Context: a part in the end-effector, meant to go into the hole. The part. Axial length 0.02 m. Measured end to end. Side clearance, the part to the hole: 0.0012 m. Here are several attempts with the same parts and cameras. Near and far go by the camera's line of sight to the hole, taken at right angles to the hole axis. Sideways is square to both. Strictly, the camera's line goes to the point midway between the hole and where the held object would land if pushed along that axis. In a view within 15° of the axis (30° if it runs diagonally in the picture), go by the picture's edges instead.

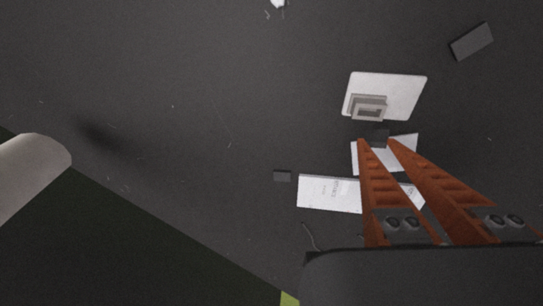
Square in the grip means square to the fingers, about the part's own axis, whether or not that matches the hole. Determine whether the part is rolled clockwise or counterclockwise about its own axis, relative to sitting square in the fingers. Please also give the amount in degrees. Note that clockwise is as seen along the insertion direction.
15 degrees counterclockwise
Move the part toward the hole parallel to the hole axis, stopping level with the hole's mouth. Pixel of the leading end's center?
(373, 120)
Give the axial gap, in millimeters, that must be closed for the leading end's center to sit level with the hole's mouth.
16.9 mm

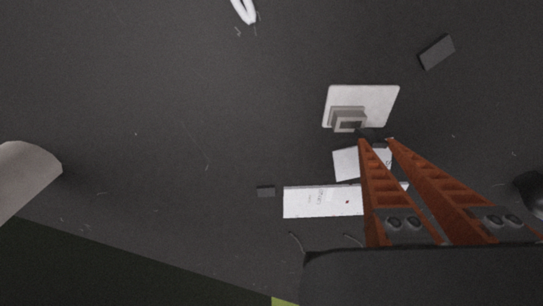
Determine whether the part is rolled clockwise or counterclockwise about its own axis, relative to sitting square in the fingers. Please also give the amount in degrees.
13 degrees clockwise
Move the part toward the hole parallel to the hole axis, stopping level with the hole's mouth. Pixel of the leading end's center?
(356, 123)
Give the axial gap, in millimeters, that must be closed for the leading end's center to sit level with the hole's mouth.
10.7 mm

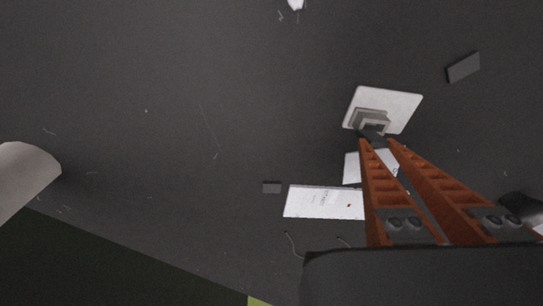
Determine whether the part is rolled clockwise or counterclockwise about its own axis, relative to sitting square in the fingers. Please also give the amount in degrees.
8 degrees clockwise
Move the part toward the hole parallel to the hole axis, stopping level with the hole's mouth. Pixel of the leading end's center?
(359, 125)
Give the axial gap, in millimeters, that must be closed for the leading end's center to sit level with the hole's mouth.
9.5 mm
